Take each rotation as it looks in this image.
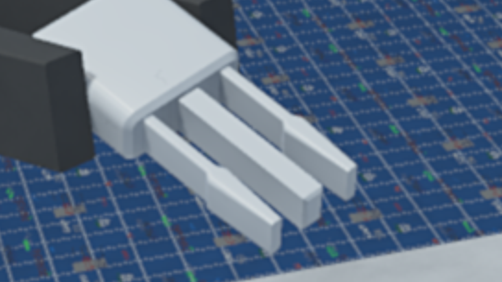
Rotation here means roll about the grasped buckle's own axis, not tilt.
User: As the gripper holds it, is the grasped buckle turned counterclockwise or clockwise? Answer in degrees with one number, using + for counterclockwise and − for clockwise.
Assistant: 12.9
